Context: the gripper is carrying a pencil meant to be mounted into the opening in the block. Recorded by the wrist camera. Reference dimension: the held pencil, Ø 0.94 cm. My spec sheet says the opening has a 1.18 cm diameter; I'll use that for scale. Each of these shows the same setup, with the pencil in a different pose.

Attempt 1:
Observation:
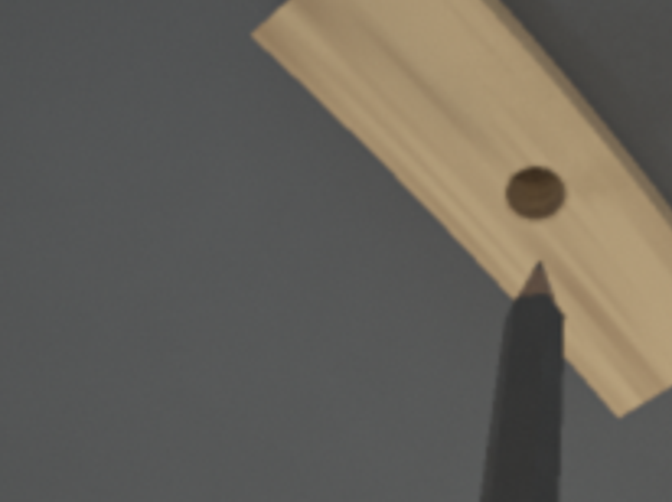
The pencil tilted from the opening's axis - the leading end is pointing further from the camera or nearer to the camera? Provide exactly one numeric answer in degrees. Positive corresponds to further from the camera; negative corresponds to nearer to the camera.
1

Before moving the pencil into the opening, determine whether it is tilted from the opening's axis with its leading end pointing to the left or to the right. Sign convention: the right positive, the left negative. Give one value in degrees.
4

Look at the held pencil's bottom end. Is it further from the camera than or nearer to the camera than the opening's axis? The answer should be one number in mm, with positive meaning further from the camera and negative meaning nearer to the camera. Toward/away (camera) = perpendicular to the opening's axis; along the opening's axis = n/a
2.3
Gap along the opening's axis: 29.8 mm

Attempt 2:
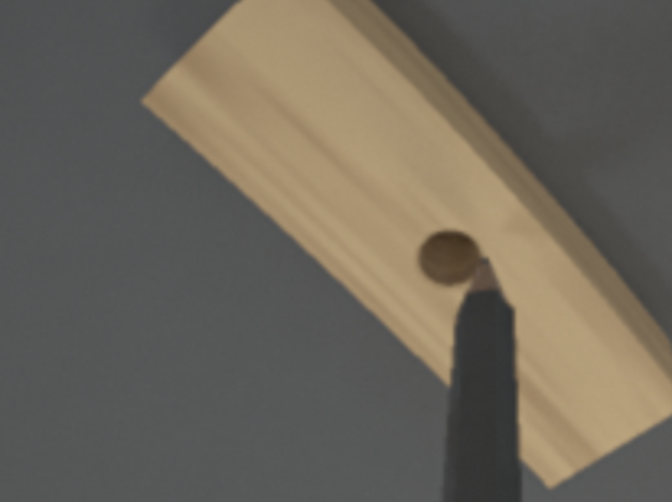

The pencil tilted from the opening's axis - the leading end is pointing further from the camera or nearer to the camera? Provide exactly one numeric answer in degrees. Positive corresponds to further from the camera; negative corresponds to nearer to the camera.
0

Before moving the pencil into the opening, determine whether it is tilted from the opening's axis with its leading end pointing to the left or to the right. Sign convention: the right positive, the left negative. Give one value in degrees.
0

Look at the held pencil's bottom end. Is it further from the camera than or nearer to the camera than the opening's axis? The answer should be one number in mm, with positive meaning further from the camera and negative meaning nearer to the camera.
-5.2
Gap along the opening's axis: 10.5 mm

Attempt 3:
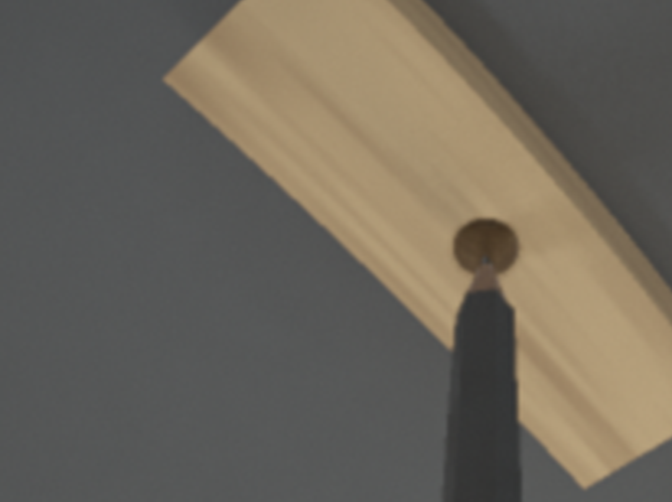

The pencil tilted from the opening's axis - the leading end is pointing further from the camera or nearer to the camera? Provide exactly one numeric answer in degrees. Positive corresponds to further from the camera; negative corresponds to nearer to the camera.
0

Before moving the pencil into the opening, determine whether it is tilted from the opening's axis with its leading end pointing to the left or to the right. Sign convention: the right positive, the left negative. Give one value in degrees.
0

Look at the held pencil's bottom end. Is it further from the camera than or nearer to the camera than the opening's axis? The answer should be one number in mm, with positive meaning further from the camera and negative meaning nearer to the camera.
0.0
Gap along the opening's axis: 4.0 mm
